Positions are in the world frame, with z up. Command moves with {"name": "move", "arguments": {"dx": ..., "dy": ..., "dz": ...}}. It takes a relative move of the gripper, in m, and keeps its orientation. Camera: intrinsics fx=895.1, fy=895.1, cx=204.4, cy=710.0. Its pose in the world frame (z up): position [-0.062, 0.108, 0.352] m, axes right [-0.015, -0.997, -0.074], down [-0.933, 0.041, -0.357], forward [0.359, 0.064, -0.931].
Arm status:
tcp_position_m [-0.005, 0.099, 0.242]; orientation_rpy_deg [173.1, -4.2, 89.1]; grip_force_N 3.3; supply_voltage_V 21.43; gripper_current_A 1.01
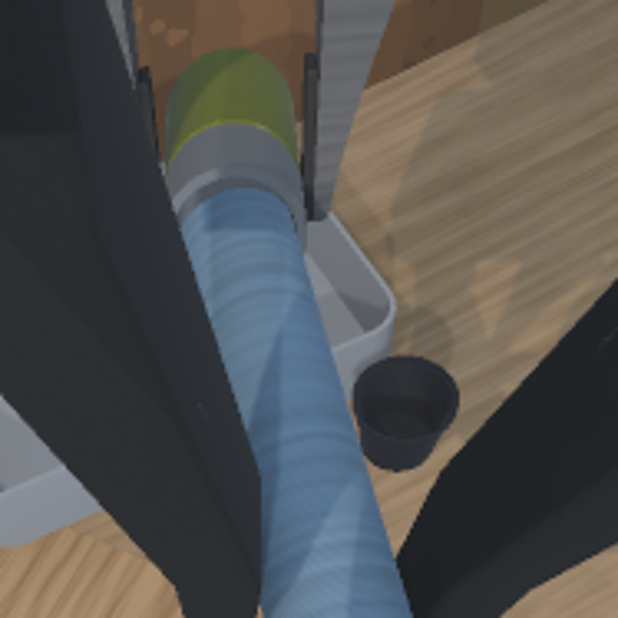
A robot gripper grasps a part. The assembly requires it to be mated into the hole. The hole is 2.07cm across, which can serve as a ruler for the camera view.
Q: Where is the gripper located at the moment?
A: [-0.005, 0.099, 0.242]
